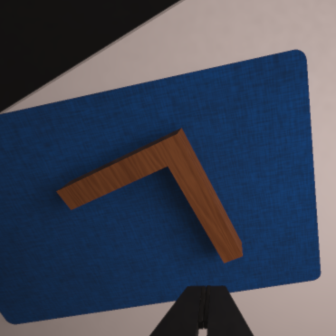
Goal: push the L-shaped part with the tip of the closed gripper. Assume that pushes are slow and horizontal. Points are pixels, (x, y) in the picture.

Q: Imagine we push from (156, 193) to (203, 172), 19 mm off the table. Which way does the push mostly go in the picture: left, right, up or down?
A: right

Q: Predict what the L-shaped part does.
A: It slides along with almost no turn.
